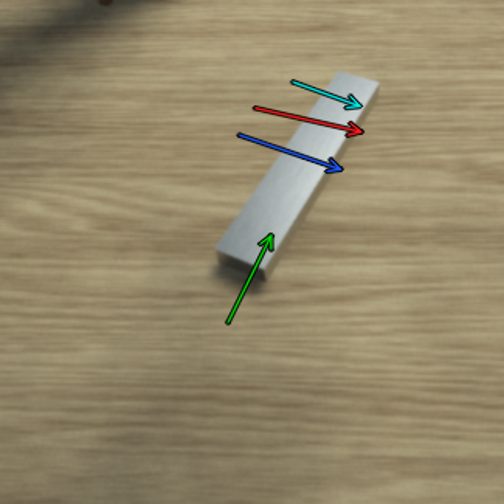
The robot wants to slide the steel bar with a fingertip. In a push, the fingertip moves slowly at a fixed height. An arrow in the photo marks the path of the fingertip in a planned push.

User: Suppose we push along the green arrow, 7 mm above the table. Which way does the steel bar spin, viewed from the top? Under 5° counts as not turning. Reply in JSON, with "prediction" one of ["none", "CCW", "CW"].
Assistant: {"prediction": "none"}
